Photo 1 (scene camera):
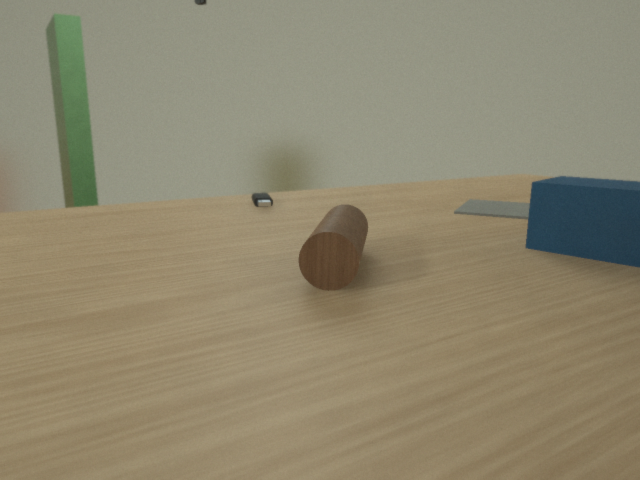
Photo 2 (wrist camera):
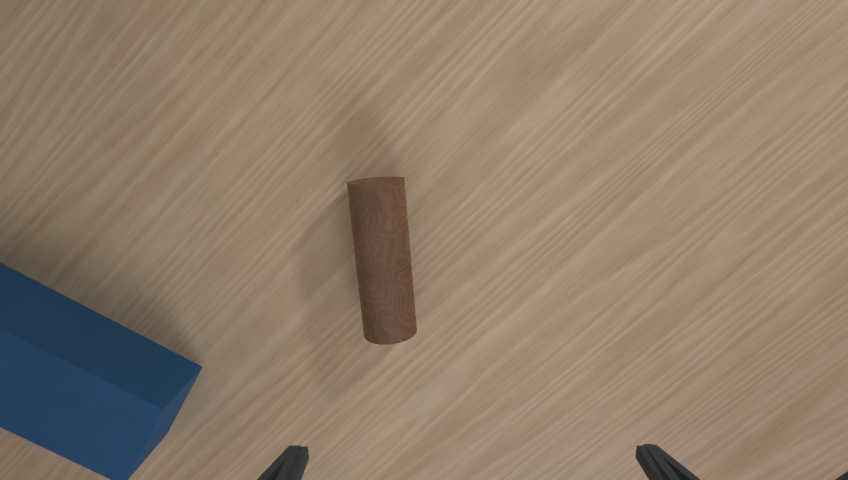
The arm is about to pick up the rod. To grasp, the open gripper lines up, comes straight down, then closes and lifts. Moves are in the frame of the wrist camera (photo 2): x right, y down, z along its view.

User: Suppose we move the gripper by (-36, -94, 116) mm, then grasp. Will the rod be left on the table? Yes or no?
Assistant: Yes

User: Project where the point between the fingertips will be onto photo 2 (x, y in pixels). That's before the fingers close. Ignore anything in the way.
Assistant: (381, 173)

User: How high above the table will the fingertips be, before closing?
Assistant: 14 mm
